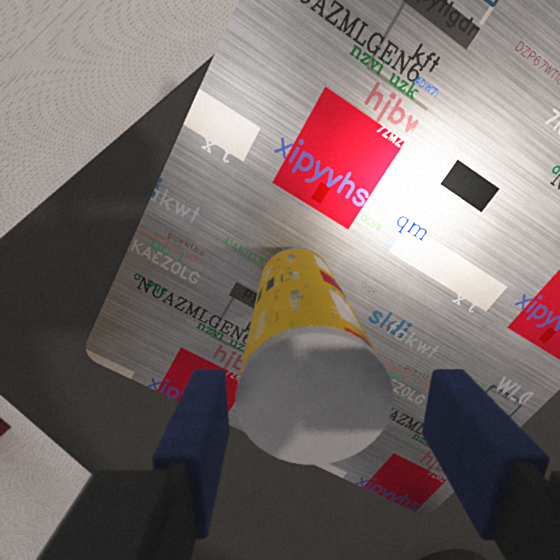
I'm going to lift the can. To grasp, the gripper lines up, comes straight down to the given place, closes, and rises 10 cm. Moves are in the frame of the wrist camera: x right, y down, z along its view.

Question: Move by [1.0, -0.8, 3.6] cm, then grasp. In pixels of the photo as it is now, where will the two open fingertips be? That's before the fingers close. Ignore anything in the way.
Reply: [266, 349] and [409, 349]

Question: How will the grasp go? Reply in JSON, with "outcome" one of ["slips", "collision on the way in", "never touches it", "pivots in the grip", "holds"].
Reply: {"outcome": "collision on the way in"}

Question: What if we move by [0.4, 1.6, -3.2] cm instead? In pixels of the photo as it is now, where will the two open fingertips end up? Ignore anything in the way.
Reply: [219, 543] and [518, 544]

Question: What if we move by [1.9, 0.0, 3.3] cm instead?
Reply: [287, 370] and [433, 370]

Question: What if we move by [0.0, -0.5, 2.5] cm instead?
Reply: [238, 365] and [395, 365]

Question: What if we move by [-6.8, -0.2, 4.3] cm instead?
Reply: [93, 358] and [228, 358]

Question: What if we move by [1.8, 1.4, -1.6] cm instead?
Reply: [287, 483] and [527, 483]

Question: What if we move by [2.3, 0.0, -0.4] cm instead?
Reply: [304, 407] and [511, 407]

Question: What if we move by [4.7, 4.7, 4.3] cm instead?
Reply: [348, 467] and [484, 467]
